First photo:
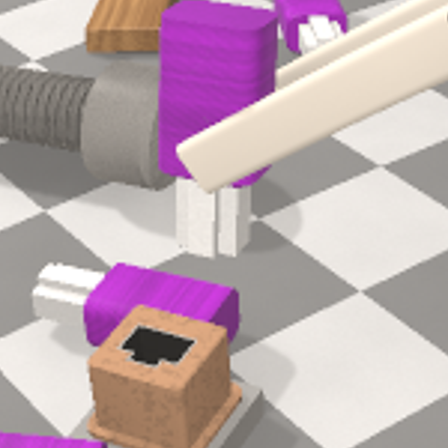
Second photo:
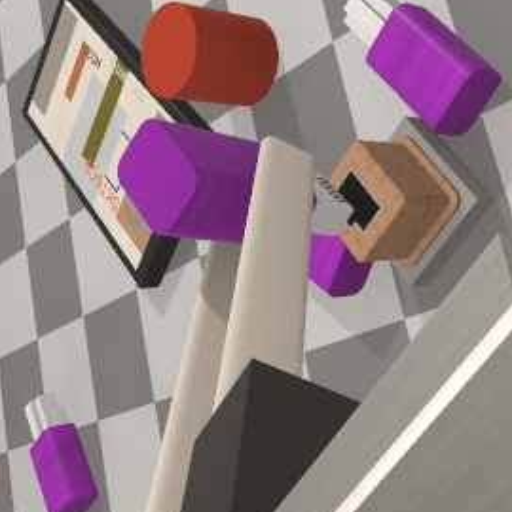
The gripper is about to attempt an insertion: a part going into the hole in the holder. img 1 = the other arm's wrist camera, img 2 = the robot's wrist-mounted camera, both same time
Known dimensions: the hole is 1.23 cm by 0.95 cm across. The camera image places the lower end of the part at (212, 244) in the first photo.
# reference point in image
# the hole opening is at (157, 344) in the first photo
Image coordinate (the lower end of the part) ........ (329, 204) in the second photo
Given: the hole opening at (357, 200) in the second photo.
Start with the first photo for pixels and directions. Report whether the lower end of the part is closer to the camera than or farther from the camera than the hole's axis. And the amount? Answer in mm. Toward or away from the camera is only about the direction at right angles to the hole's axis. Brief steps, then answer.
The first photo: tip at (212, 244), hole at (157, 344)
The second photo: tip at (329, 204), hole at (357, 200)
Let g be the gap along the axis, d the offset away from the first photo's camera, and s the offset to the right in the first photo
s ≈ 11.9 mm
In the first photo it looks 17.0 mm out along the axis: 0.78 g + 0.62 d - 0.02 s = 17.0
In the second photo it looks 0.7 mm across the axis (down is positive): -0.98 d + 0.2 s = 0.7
Solving: g = 20.7 mm, d = 1.7 mm
=> 1.7 mm farther

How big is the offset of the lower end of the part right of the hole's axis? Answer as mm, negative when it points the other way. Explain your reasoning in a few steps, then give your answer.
Tip at (212, 244), hole at (157, 344)
Gap along the axis ≈ 20.6 mm
Pushed straight in, it lands at (219, 332)
Its miss has a component of 62.6 px right
Scale that way ≈ 5.25 px/mm
Offset = 62.6 / 5.25 = 11.9 mm
=> +11.9

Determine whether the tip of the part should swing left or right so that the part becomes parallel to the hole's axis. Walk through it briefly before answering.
Tip at (212, 244)
30 mm back along its center line: (217, 89)
If it were straight, that would be at (202, 99)
The difference has a component of 15.8 px right
At about 5.9 px/mm, that's 15.8 / 5.9 = 2.7 mm
Its back end leans asin(2.7 / 30) = 5° that way, so its tip points left
=> right

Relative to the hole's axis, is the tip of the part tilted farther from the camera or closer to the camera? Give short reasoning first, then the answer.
Tip at (212, 244)
30 mm back along its center line: (217, 89)
If it were straight, that would be at (202, 99)
The difference has a component of 10.6 px farther from the camera
At about 2.76 px/mm, that's 10.6 / 2.76 = 3.8 mm
Its back end leans asin(3.8 / 30) = 7° that way, so its tip points closer to the camera
=> closer
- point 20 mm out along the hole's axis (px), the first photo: (147, 258)
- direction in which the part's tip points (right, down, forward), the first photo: [-0.09, 0.77, 0.63]
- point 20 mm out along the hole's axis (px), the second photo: (290, 200)
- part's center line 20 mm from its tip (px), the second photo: (259, 192)
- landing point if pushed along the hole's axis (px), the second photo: (397, 204)

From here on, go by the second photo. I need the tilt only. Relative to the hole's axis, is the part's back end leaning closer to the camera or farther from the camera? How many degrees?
7 deg closer

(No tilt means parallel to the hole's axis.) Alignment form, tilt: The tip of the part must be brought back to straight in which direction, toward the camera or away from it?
The tip must be brought back 7° toward the camera.
